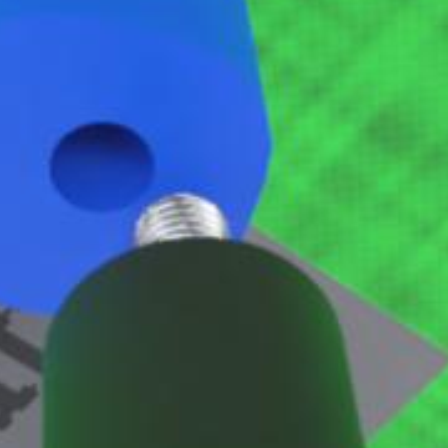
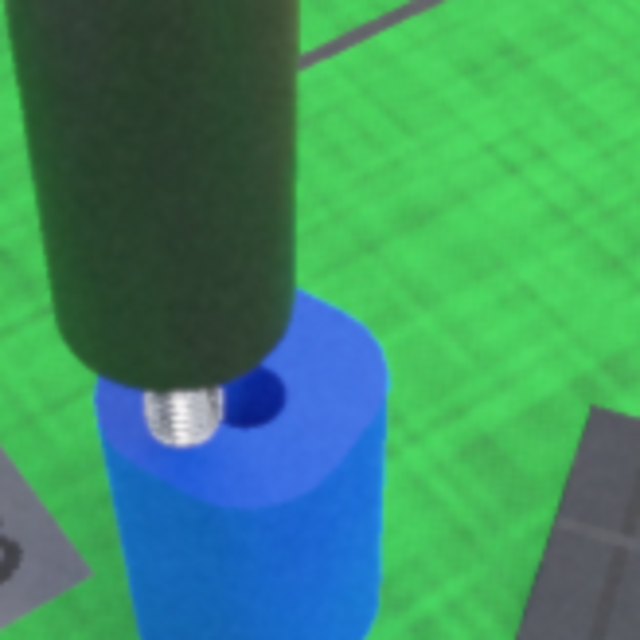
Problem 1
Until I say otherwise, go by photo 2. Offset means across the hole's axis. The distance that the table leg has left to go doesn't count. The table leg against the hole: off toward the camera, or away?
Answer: toward the camera
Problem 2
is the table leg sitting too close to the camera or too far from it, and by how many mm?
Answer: too close to the camera, 4.1 mm
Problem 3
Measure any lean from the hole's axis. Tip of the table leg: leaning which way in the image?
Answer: Left
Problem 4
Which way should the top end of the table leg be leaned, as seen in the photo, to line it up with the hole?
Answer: Left
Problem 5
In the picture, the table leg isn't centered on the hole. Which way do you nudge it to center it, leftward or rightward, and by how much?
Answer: Rightward, 6.9 mm
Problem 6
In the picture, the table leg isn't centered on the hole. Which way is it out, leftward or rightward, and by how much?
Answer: Leftward, 6.9 mm
